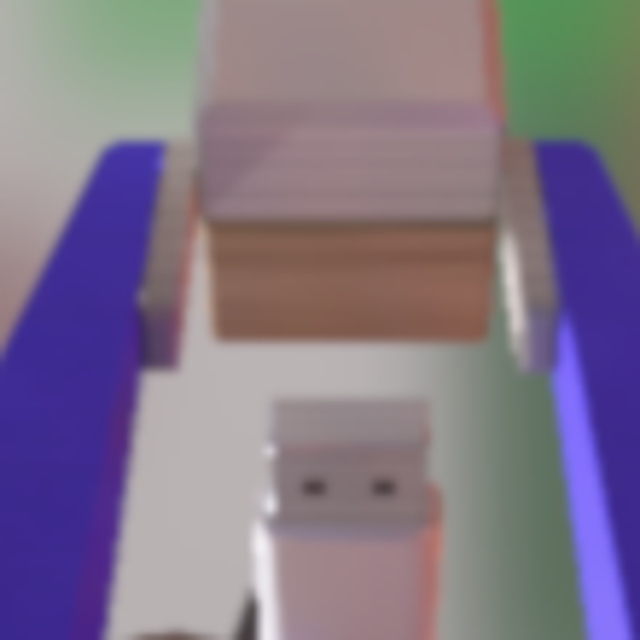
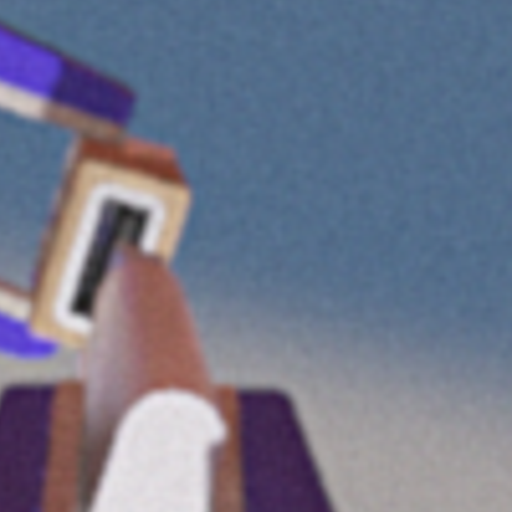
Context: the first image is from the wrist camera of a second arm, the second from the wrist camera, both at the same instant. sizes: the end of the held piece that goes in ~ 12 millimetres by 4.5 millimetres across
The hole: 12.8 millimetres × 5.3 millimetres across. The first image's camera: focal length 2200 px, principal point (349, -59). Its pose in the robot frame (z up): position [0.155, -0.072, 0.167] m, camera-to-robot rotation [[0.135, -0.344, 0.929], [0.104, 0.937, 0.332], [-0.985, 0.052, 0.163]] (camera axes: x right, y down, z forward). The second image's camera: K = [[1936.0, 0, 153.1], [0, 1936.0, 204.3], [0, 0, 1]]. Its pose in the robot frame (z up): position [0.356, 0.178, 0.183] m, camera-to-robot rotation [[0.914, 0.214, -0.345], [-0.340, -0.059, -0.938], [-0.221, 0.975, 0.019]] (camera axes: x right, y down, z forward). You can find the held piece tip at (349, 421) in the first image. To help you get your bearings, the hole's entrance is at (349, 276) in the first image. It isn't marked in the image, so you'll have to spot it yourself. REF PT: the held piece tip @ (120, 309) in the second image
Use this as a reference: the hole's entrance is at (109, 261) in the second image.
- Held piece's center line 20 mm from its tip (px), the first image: (349, 552)
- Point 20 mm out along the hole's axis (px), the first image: (349, 431)
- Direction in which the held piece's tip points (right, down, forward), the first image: [0.00, -0.69, -0.72]
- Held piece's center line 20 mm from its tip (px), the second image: (131, 371)
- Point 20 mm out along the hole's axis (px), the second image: (117, 311)
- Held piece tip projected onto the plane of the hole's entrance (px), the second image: (113, 262)
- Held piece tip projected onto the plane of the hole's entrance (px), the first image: (349, 271)

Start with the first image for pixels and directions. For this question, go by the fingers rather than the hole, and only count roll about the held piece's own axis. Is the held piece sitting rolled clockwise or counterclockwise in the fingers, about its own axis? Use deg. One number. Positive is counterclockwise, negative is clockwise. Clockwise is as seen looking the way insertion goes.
-16

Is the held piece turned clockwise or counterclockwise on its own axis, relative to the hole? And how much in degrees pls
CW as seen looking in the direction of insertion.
0°

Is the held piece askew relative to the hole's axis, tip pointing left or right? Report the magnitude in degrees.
0°
